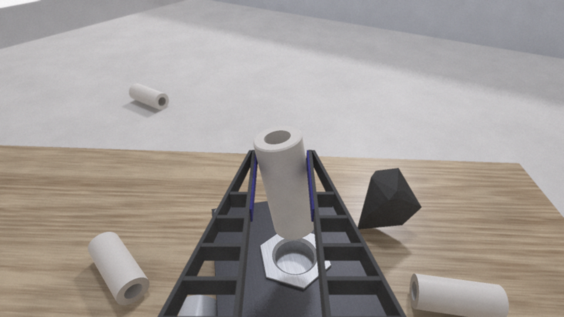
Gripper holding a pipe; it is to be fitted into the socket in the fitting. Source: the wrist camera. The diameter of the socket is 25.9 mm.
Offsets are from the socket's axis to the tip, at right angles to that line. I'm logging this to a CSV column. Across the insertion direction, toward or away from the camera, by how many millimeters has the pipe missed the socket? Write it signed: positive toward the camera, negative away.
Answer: 10.7
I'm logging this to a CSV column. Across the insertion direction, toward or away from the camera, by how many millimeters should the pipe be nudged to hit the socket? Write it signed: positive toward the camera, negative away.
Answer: -10.7
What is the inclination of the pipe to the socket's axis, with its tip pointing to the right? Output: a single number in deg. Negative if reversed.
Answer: 10
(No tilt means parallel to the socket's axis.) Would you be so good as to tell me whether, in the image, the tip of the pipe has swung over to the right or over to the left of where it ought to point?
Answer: It has swung 10° over to the right.
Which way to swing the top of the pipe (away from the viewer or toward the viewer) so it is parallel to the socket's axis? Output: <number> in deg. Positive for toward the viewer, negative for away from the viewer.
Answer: 4
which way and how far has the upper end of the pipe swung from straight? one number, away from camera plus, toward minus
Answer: +4°
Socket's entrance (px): x=294, y=254
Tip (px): x=294, y=223
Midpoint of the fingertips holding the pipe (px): x=282, y=155
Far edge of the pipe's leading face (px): x=295, y=209
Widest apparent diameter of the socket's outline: 39 px
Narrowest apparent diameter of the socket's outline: 33 px
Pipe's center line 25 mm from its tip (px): x=287, y=188
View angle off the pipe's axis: 46 degrees
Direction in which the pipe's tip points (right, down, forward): [0.17, 0.83, 0.54]
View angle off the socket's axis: 36 degrees
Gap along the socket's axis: 42.2 mm
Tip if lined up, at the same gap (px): x=296, y=209
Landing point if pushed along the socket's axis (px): x=293, y=269
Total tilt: 11 degrees
